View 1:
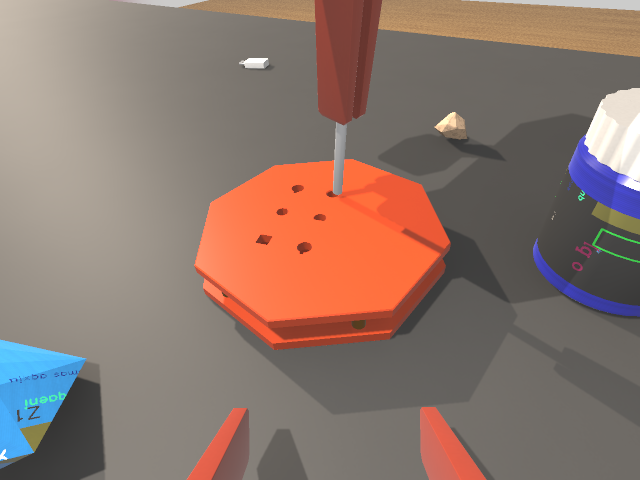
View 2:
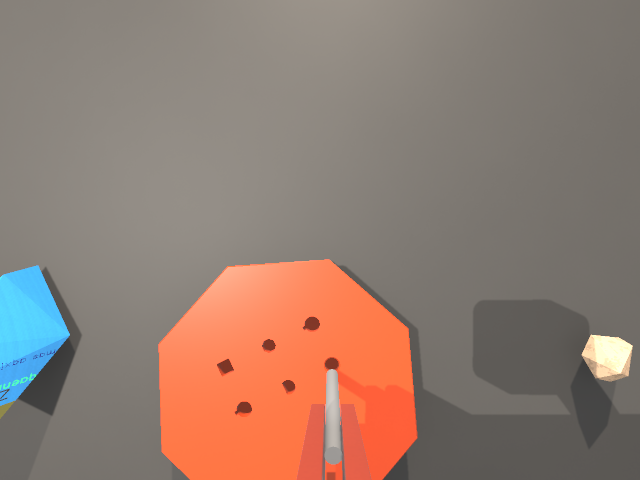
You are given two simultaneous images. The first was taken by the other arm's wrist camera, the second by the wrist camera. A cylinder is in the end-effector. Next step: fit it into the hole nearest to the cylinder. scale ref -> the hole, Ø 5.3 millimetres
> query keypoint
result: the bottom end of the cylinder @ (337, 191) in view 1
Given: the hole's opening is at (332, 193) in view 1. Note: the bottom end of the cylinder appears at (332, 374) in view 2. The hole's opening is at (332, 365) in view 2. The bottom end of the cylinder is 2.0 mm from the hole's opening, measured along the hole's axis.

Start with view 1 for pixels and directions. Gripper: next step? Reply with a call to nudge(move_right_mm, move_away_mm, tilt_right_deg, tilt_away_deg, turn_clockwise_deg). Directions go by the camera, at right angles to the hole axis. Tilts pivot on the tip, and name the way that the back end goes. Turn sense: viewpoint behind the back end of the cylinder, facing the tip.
nudge(-2.0, 2.0, -4, 3, 0)
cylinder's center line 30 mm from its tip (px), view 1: (341, 129)
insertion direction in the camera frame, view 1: [0.05, 0.76, 0.65]
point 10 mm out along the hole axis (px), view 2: (332, 373)
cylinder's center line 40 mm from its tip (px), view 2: (333, 436)
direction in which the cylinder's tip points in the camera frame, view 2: [0.03, -0.01, 1.00]
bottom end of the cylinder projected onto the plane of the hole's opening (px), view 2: (332, 373)
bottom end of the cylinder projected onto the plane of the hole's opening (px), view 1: (337, 195)
